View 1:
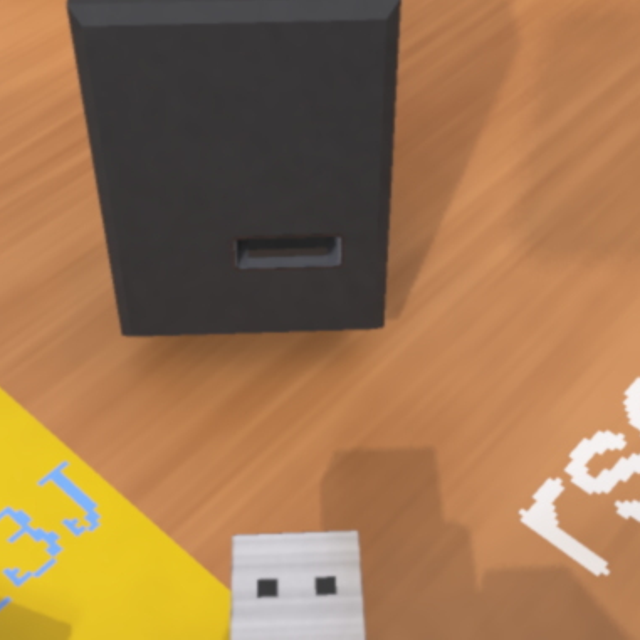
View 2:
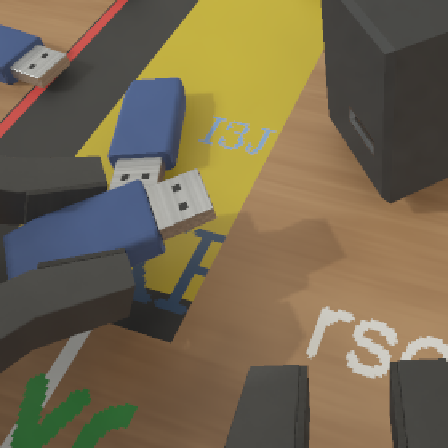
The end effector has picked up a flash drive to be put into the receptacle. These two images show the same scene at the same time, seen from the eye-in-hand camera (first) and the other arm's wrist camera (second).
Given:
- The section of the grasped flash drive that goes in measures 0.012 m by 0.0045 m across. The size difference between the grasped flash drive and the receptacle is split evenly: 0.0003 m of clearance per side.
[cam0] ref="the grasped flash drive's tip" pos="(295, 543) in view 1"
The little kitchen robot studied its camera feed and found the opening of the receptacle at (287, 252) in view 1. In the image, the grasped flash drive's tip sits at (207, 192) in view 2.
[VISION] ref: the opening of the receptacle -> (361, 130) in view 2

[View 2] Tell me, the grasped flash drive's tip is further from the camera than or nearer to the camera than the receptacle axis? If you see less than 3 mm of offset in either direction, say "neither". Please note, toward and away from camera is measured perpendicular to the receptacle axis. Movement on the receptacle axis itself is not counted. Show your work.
View 2: tip at (207, 192), receptacle at (361, 130)
View 1: tip at (295, 543), receptacle at (287, 252)
Let g be the gap along the axis, d the offset away from view 2's camera, and s the offset downward in view 2
s ≈ 0.0 mm
In view 2 it looks 36.9 mm out along the axis: 0.96 g + 0.29 d = 36.9
In view 1 it looks 0.0 mm across the axis (right is positive): -0.61 d + 0.79 s = 0.0
Solving: g = 38.4 mm, d = 0.0 mm
Answer: neither
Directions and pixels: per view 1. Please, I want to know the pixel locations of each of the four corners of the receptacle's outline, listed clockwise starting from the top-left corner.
(233, 239), (340, 235), (340, 265), (235, 268)
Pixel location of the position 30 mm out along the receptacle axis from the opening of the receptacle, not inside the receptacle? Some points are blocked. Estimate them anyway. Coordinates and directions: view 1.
(293, 466)
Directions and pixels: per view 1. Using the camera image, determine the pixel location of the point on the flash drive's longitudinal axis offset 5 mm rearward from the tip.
(296, 592)
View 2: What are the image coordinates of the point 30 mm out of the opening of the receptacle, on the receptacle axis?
(243, 177)
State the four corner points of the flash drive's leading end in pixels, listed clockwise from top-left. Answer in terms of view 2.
(197, 167), (213, 207), (217, 218), (201, 179)
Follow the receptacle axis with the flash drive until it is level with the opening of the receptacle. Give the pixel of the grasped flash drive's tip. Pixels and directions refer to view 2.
(361, 130)
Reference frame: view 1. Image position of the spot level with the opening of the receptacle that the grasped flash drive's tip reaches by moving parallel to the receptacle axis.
(287, 252)
